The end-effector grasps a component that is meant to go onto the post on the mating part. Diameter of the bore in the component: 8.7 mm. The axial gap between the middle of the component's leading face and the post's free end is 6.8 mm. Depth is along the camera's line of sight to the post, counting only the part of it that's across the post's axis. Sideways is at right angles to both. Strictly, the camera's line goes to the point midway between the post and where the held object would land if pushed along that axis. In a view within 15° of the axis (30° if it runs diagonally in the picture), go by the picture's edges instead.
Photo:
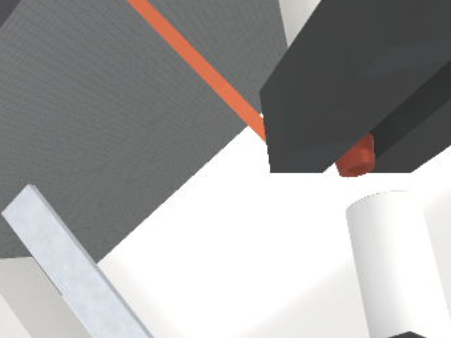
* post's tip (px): (356, 170)
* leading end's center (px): (380, 204)
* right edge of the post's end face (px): (374, 165)
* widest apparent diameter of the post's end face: 36 px
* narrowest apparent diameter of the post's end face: 13 px
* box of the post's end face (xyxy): [339, 162, 374, 177]
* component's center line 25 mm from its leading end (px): (406, 320)
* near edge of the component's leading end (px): (378, 192)
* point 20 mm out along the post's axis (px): (377, 259)
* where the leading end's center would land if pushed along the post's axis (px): (373, 175)
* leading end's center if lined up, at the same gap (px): (363, 199)
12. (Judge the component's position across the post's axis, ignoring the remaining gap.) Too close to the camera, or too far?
Too far.
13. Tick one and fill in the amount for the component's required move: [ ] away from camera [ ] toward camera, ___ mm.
Toward camera, 5 mm
